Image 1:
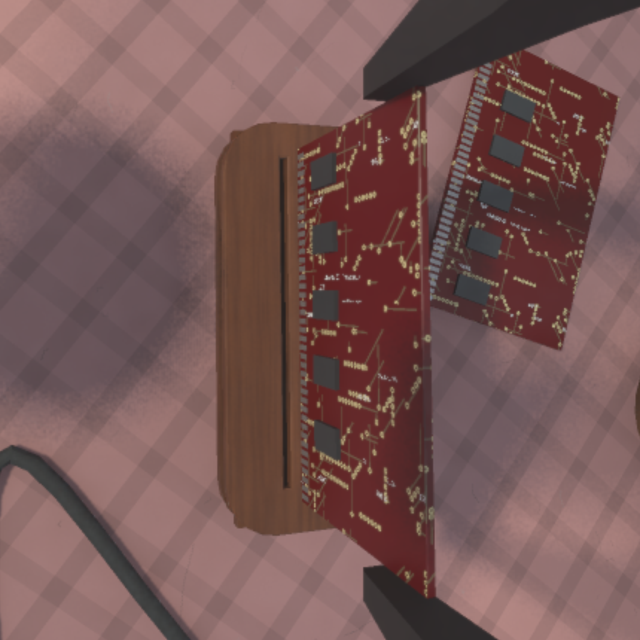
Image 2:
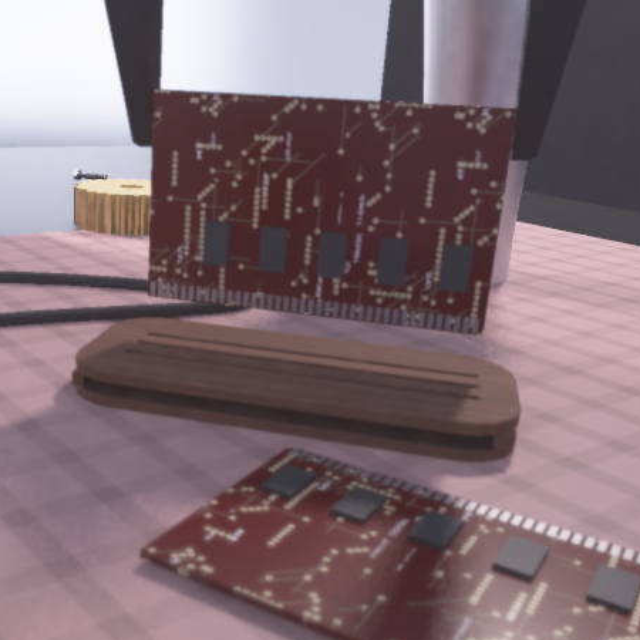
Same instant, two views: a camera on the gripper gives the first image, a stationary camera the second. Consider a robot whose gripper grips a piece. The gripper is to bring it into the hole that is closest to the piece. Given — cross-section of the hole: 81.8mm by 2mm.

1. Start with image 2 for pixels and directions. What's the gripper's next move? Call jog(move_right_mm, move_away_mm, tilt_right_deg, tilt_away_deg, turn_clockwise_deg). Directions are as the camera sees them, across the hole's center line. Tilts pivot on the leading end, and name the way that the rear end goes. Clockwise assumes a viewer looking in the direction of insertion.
jog(0.0, 0.1, 0, 0, 0)
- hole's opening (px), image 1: (285, 321)
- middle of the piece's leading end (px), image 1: (302, 323)
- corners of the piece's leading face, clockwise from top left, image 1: (297, 157), (303, 157), (307, 492), (301, 492)
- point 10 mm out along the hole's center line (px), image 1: (301, 323)
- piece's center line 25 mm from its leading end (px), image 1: (352, 329)
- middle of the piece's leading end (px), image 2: (307, 314)
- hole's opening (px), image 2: (304, 353)
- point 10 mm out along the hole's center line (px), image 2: (307, 314)
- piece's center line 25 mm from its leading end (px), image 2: (316, 211)
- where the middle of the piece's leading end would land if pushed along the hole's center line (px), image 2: (304, 354)
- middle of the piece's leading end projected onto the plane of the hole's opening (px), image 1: (286, 321)
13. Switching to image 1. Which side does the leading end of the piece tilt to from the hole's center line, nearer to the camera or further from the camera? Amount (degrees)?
0.0°
